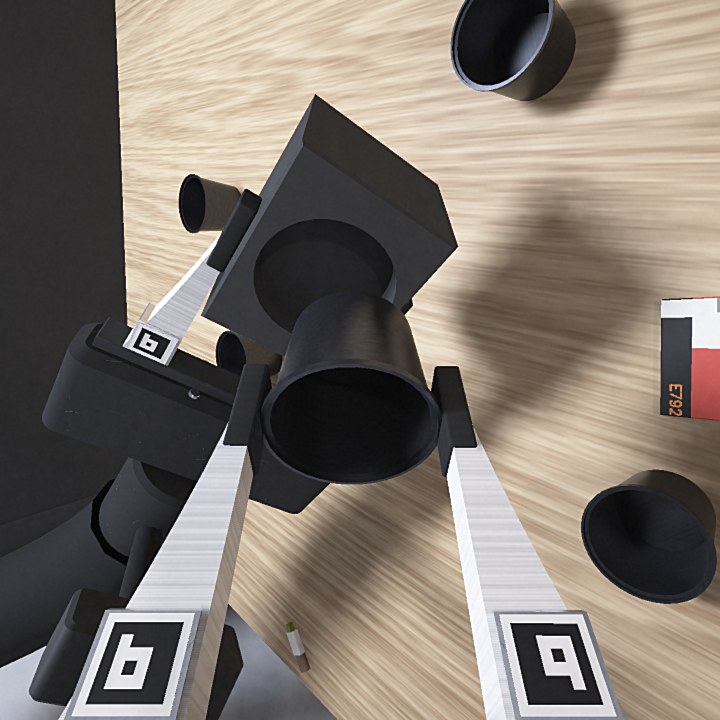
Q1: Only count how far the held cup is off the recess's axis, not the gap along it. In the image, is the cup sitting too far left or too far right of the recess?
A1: Right
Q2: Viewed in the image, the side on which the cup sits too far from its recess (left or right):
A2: Right
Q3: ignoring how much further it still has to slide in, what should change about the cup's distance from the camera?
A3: make it closer
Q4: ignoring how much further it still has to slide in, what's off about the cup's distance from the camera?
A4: it's too far
